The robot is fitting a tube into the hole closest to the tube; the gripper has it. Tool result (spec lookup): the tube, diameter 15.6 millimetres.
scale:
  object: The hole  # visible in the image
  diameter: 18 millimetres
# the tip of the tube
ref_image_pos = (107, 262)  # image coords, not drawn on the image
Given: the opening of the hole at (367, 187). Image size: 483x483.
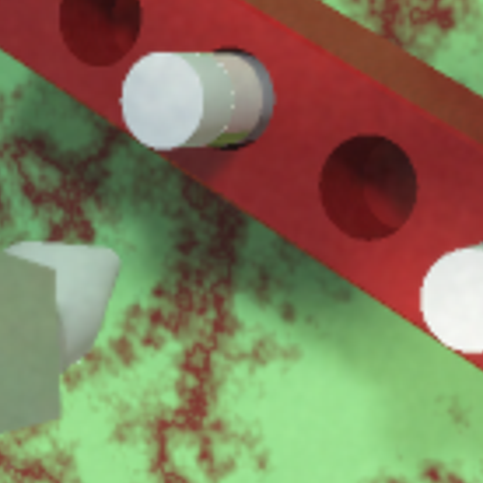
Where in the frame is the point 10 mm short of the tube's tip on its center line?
(62, 291)
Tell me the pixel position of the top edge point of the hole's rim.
(359, 135)
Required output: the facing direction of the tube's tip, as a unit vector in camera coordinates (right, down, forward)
[0.50, -0.41, 0.76]
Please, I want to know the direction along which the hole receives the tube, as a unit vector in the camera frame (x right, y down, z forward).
[0.50, -0.16, 0.85]
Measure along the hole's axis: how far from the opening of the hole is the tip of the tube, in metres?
0.084 m
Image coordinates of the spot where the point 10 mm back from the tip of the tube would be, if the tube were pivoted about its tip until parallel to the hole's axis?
(62, 270)
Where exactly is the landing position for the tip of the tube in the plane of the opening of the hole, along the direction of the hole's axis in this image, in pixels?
(371, 212)
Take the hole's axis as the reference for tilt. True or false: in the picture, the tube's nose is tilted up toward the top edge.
True
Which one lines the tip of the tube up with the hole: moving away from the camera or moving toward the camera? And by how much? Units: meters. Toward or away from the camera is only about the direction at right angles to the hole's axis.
0.000 m
